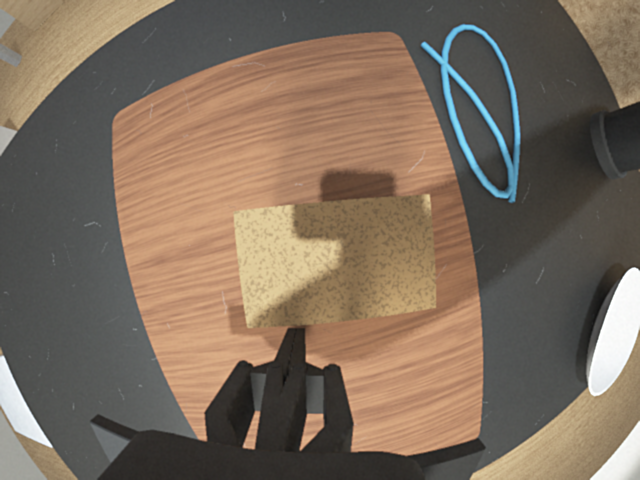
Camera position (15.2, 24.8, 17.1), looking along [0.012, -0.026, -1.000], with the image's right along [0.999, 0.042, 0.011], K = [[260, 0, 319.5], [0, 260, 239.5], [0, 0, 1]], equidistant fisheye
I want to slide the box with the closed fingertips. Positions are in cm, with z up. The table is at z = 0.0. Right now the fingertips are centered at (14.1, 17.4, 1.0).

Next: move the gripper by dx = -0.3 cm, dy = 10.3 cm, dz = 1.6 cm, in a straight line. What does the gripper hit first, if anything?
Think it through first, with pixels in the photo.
Path of the gripper's tip: (296, 343) to (296, 179)
Height above the table: 1.0 cm to 2.6 cm
After 2.2 cm, a finger hits the box at (250, 323).
Answer: The box

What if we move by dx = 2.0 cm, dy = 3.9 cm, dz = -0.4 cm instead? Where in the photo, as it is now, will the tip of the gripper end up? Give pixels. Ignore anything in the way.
(329, 286)
